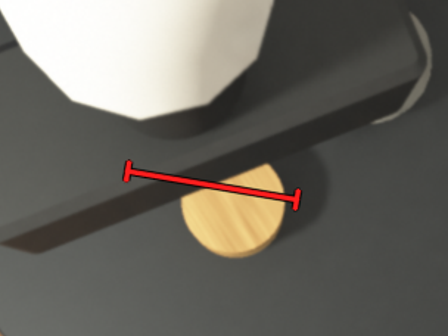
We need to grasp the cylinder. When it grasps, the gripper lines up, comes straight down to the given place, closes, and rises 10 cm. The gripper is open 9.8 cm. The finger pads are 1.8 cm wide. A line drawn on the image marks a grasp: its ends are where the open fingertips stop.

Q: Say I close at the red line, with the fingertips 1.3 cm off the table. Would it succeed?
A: Yes
